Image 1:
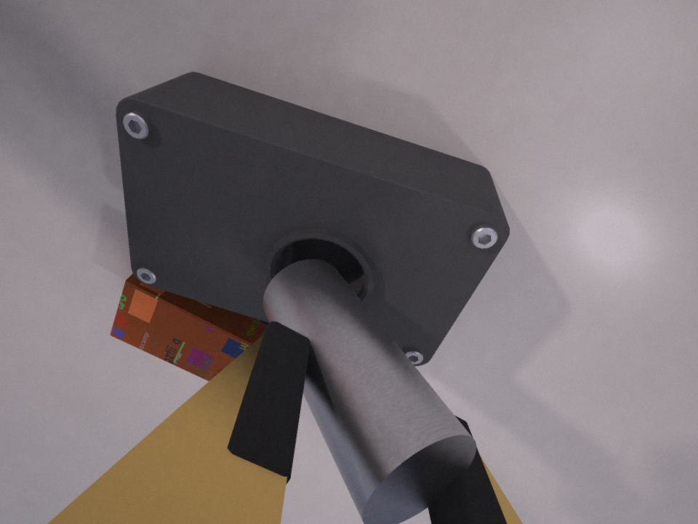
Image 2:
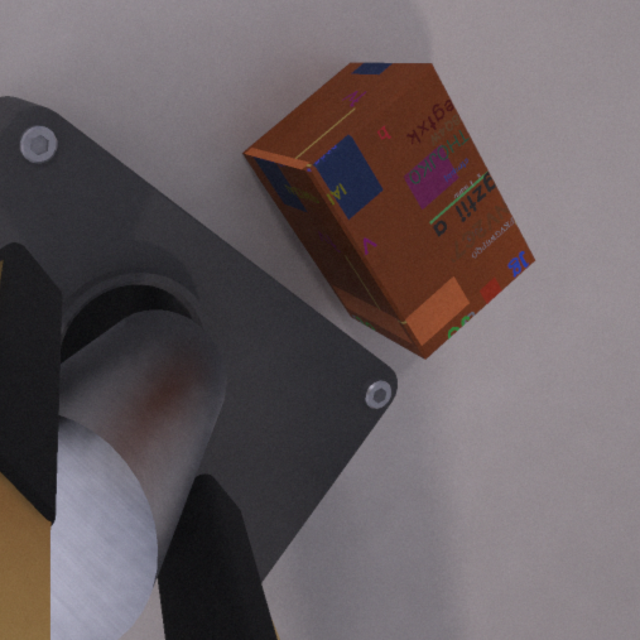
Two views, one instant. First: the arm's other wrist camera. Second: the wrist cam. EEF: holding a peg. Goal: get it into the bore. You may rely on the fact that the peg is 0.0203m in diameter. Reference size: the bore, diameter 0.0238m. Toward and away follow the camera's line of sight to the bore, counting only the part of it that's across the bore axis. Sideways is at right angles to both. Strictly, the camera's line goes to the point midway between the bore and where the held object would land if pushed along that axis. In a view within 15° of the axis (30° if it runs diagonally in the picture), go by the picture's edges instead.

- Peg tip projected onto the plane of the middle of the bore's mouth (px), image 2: (145, 359)
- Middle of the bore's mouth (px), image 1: (318, 280)
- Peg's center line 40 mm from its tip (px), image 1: (388, 429)
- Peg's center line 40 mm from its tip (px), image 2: (75, 483)
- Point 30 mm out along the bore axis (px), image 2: (215, 463)
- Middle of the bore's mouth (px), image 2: (132, 357)
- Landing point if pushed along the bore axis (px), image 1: (309, 280)
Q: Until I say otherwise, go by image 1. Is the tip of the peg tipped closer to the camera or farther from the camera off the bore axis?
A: Farther
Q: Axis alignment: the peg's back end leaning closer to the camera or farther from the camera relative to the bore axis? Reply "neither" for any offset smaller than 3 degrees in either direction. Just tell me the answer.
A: Closer
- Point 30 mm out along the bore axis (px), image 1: (285, 375)
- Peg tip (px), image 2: (159, 375)
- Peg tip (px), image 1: (303, 295)
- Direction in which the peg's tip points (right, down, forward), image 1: [-0.44, -0.50, 0.75]
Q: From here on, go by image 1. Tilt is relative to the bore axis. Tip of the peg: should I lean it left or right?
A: Right.
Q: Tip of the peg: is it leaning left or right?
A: Left.
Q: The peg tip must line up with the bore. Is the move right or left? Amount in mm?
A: Right, 2 mm
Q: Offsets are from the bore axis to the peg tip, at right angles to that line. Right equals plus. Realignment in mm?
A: 2 mm
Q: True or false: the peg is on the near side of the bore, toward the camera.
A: False
